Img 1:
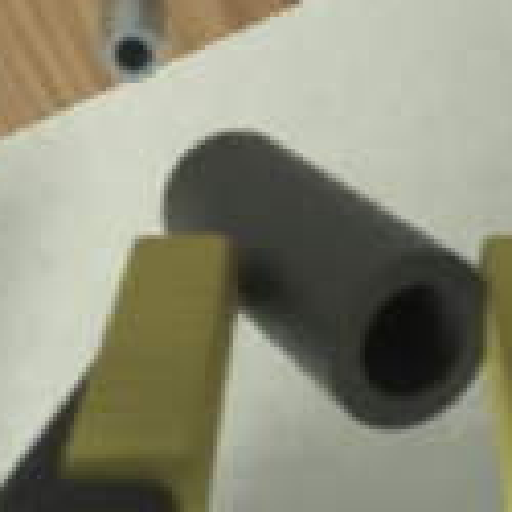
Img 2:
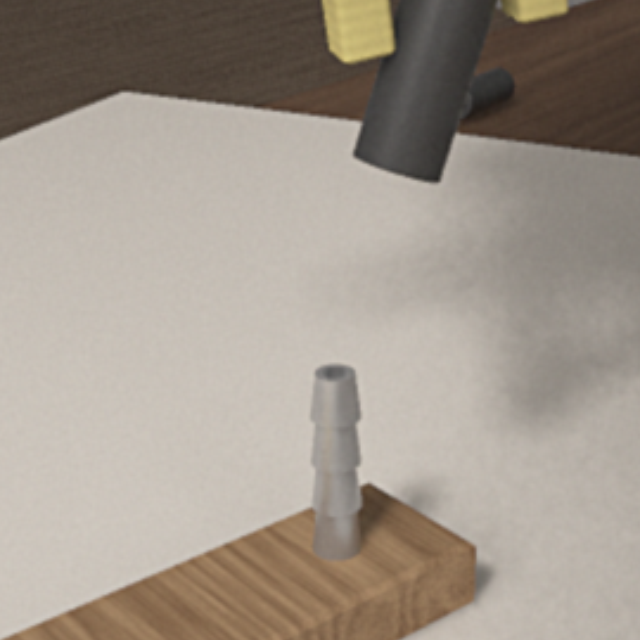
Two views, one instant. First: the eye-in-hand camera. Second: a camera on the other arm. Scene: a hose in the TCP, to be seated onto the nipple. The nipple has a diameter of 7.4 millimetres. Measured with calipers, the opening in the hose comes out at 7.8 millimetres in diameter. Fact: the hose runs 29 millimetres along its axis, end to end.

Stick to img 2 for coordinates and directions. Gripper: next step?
Tilt the hose's rear end 17° to the left and 12° nearer to the camera, pivoting on its leading end. Move the hose 8.2 mm to the left. Then slide it straight on.
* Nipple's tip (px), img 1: (132, 54)
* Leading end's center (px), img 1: (230, 200)
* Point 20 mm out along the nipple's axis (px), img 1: (130, 133)
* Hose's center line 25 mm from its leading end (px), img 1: (383, 317)
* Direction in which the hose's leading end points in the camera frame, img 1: [-0.51, -0.29, 0.81]
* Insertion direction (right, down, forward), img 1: [-0.19, -0.43, 0.89]
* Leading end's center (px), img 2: (395, 170)
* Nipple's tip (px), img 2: (335, 372)
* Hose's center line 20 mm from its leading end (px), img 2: (442, 19)
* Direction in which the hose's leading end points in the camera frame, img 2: [-0.30, 0.93, 0.21]
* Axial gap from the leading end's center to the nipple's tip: 29.3 mm
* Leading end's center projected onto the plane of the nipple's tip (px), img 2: (393, 372)
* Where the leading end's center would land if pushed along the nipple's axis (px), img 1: (212, 73)

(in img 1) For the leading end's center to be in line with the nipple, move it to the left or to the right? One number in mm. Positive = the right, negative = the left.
-7.8

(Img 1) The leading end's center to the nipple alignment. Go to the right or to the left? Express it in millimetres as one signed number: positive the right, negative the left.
-7.8

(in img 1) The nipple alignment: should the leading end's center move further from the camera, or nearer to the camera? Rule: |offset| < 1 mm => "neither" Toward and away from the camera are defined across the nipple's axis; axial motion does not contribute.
Nearer
